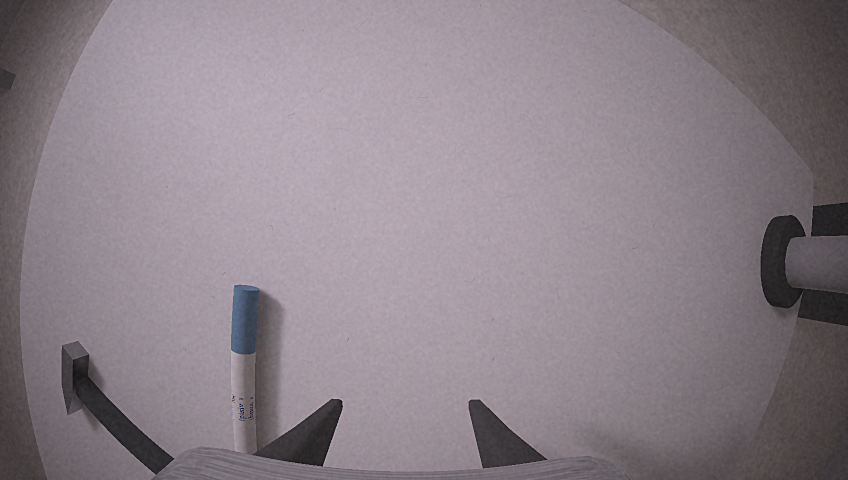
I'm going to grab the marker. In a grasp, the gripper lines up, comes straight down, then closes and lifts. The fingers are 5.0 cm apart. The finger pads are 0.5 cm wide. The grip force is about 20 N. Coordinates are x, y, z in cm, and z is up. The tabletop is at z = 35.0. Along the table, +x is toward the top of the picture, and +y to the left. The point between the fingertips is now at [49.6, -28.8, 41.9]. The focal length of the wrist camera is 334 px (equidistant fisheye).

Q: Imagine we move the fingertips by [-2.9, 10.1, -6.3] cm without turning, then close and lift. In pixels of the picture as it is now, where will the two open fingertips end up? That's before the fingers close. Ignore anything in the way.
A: [222, 383] and [288, 393]

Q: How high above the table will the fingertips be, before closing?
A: 0.6 cm

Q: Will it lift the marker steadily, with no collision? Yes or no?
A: Yes

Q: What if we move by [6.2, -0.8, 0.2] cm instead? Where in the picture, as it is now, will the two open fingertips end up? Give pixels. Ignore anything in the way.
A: [356, 248] and [494, 247]

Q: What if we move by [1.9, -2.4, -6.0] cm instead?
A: [406, 326] and [495, 324]

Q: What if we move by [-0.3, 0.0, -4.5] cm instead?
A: [361, 371] and [456, 371]

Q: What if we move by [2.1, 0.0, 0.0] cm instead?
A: [339, 354] and [470, 355]

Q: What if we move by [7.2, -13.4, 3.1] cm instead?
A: [702, 220] and [765, 223]

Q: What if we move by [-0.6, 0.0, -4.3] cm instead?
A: [360, 377] and [456, 377]

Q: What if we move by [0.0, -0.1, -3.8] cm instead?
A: [361, 370] and [460, 370]

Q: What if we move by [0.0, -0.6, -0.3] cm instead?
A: [358, 401] and [481, 400]
